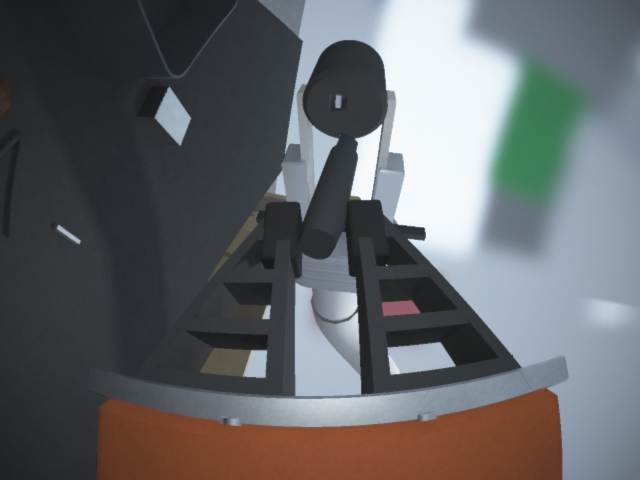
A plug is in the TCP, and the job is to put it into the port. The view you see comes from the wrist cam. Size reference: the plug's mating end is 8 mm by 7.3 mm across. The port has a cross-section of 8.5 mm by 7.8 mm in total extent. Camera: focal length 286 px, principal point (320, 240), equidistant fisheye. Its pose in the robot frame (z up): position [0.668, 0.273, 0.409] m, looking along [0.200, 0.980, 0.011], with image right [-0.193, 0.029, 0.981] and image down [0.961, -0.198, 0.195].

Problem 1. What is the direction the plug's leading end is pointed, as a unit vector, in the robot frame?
[-0.57, 0.82, 0.07]
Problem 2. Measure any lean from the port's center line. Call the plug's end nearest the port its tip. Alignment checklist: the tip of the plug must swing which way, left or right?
left
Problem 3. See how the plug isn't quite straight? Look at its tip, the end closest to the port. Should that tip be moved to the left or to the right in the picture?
Left
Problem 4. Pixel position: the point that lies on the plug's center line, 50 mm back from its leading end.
(319, 234)
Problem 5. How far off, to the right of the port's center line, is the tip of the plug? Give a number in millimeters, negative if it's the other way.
+6.3
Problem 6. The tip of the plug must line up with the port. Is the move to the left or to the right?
Left
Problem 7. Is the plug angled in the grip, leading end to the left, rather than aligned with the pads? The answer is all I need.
No
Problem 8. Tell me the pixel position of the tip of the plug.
(346, 144)
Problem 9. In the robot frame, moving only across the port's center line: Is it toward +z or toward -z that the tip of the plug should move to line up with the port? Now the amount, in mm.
-z, 6.4 mm
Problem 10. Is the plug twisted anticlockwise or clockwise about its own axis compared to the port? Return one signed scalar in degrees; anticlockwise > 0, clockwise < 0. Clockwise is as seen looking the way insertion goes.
-18.4
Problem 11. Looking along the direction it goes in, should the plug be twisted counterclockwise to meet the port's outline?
Yes.
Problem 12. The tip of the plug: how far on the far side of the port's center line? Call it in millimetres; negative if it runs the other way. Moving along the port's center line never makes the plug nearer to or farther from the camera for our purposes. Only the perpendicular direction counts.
+2.6
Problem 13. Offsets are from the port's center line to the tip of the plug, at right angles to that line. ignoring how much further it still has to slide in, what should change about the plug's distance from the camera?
make it closer
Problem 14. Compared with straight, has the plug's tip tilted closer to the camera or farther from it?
Farther from the camera.
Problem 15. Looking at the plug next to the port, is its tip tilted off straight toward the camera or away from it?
Its tip is tilted off away from the camera.
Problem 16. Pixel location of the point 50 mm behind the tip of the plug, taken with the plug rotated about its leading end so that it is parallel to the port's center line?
(330, 259)
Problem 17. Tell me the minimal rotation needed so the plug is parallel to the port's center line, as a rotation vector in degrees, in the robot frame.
[-3, -3, 11]
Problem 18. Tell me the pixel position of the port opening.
(338, 102)
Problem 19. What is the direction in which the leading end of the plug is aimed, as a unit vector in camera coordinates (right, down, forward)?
[0.20, -0.70, 0.68]
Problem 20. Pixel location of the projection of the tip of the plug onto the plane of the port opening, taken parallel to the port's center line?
(351, 109)
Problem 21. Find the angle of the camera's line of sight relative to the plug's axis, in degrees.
26.9 deg
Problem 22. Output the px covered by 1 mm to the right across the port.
2.3
